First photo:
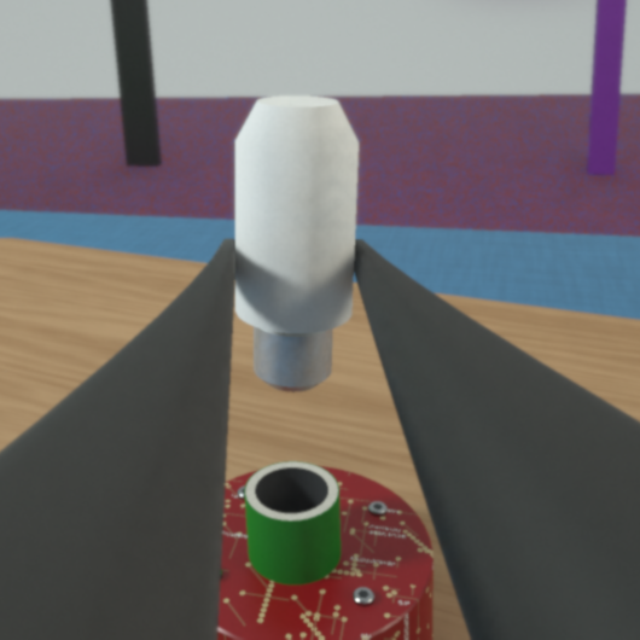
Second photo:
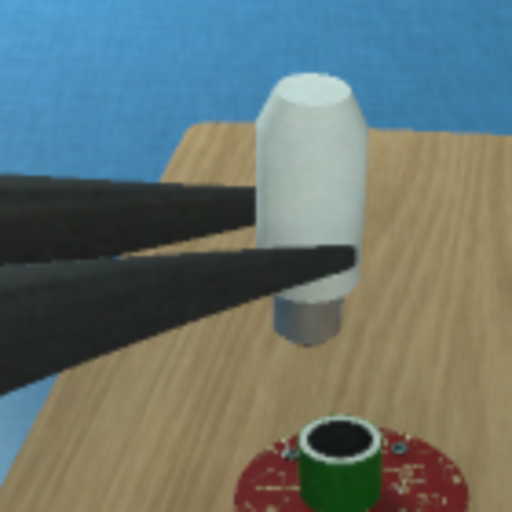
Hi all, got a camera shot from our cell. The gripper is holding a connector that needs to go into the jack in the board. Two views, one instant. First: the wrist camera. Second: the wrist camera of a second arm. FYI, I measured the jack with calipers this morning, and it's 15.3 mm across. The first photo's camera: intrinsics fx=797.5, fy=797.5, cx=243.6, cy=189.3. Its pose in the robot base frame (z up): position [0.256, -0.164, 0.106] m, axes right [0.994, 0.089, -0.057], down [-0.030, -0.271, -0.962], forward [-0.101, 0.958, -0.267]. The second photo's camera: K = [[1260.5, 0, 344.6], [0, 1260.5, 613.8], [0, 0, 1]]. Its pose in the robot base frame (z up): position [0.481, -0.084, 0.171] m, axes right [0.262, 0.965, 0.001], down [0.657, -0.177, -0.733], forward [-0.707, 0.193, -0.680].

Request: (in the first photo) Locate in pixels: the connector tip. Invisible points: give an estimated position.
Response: (292, 378)
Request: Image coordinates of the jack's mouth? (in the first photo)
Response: (291, 489)
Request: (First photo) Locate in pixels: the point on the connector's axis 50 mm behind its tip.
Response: (297, 113)
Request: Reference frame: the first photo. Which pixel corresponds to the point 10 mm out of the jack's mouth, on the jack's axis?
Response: (289, 447)
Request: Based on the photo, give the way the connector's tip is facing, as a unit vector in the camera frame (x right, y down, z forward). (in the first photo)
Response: [0.00, 0.97, 0.25]
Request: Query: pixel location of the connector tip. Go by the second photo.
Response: (307, 333)
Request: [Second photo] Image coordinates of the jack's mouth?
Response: (340, 439)
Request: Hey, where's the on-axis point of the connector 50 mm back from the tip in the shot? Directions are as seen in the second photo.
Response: (312, 100)
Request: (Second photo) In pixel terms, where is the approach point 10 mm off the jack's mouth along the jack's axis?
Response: (340, 402)
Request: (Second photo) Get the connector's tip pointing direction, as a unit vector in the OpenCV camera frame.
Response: [-0.04, 0.70, 0.71]
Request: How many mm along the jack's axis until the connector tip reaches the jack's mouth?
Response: 29.7 mm
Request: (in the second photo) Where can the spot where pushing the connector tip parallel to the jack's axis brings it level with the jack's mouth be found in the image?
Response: (309, 447)
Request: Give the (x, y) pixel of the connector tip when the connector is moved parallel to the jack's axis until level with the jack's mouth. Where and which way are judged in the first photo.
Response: (298, 514)
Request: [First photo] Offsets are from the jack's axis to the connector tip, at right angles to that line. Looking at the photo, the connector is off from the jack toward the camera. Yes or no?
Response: Yes
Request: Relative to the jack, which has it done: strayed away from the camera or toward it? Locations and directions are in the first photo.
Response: toward
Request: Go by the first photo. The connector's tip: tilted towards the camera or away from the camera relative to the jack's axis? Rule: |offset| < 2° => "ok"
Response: ok
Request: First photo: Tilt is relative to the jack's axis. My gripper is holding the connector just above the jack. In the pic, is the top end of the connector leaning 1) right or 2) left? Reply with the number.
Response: 1
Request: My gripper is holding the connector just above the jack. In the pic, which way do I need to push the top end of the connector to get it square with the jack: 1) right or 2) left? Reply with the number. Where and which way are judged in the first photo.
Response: 2
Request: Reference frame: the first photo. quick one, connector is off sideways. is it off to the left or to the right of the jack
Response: to the right
